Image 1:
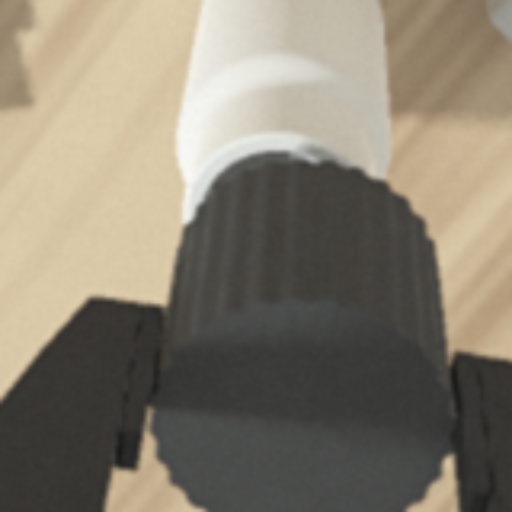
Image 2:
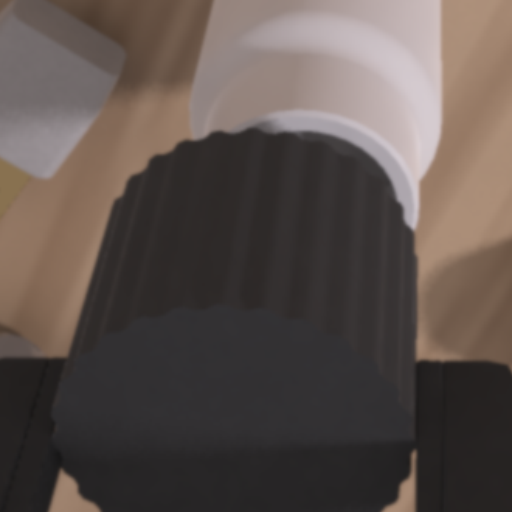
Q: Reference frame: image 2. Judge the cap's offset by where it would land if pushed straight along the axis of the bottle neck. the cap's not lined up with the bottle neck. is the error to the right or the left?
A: to the left

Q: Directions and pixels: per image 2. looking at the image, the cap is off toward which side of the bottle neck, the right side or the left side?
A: the left side

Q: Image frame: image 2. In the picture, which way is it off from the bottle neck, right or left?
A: left
